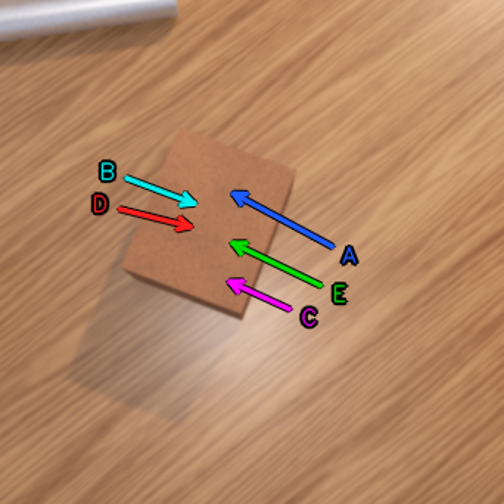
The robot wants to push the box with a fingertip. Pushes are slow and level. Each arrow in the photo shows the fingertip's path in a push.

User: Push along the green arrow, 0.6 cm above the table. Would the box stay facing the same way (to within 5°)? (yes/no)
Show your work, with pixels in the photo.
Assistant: The push goes from [320, 285] to [233, 243].
In the photo, it goes mostly left.
The center of mass is at [212, 227]. Projected to the push's height, it's at [214, 234].
The push's line passes through the center of mass.
Pushing left, through the center of mass, slides it with almost no turn.
Answer: yes
